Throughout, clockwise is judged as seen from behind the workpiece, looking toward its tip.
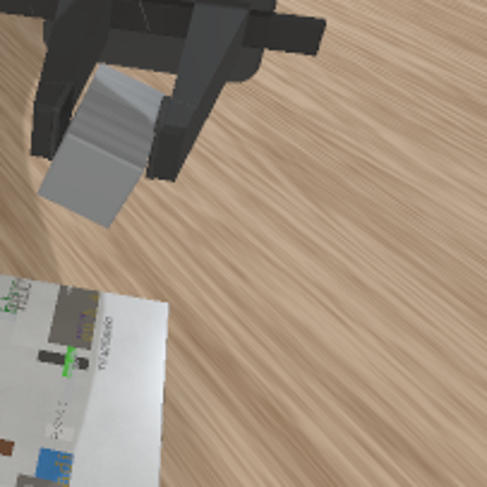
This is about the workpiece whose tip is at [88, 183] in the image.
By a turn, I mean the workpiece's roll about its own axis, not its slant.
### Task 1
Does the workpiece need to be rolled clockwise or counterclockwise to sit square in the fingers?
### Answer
Clockwise
